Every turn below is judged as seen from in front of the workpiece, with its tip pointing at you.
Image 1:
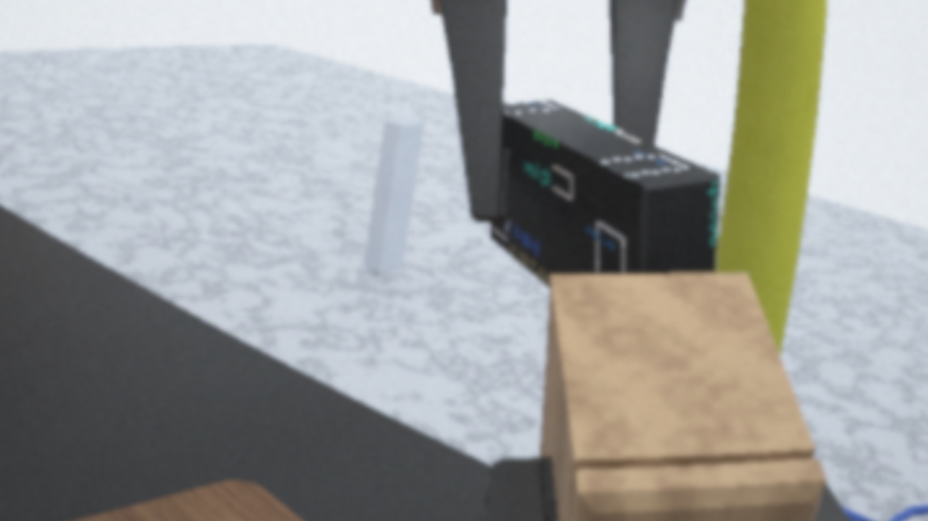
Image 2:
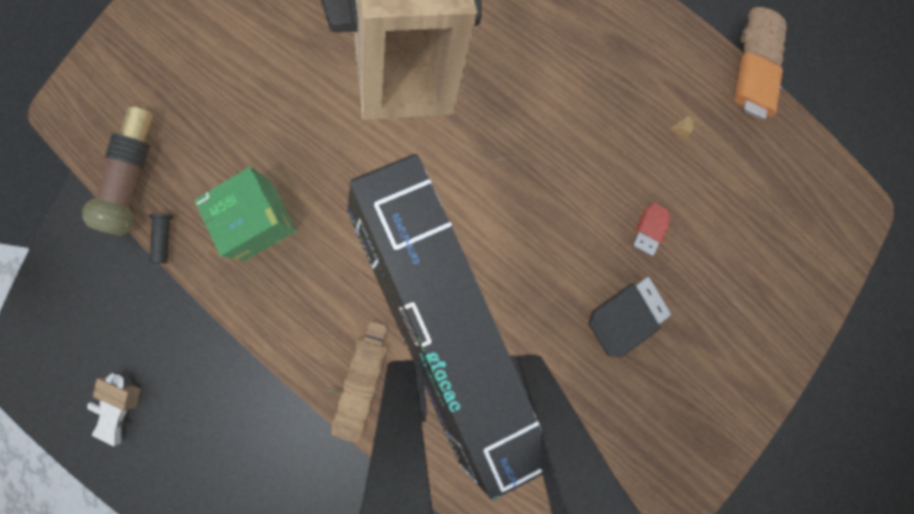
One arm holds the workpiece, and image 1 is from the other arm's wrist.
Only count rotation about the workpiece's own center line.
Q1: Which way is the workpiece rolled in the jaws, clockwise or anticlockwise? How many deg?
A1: Anticlockwise, 2°
